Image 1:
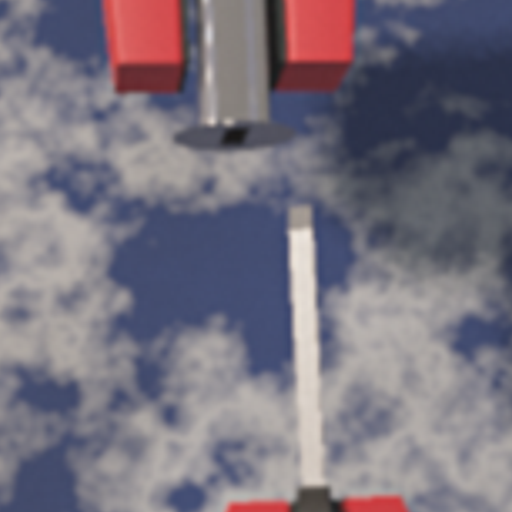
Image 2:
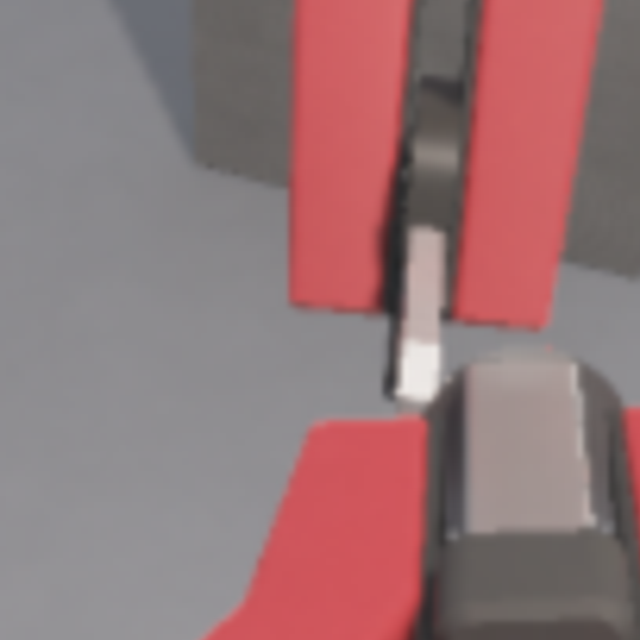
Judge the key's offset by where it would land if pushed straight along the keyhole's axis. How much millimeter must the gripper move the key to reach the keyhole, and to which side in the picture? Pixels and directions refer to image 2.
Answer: 6.8 mm to the right

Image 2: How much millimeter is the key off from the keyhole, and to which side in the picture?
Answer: 6.8 mm to the left
